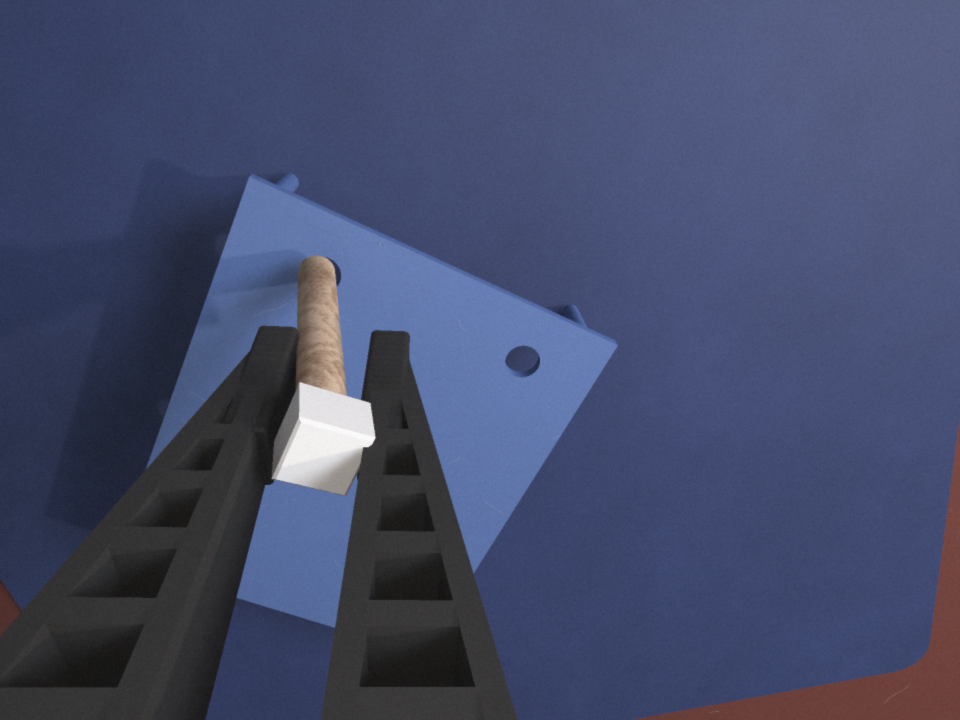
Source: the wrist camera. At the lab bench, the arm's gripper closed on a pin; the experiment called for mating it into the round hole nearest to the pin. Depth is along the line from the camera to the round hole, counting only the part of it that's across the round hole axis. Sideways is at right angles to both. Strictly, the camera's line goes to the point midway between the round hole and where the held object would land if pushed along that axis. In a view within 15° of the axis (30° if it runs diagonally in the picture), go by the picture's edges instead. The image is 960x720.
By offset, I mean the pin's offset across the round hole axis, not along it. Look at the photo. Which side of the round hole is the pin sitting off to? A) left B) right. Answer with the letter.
A

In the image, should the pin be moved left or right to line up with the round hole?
Right

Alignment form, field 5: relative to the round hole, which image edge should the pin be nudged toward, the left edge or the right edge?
Right edge

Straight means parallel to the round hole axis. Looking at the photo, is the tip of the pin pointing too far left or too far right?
It's pointing too far left.

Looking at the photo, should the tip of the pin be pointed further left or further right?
It should be pointed further right.

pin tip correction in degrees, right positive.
10

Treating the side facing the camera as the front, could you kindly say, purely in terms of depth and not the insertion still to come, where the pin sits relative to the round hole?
In front of it

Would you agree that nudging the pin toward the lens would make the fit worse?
Yes
